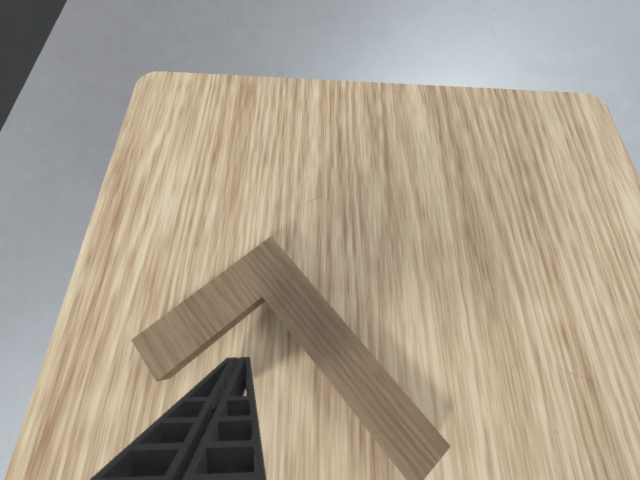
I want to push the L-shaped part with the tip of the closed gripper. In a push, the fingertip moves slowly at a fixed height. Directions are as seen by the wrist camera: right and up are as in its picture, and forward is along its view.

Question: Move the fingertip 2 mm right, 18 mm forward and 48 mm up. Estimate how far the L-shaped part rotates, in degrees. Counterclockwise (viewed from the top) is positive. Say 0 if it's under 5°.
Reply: -25
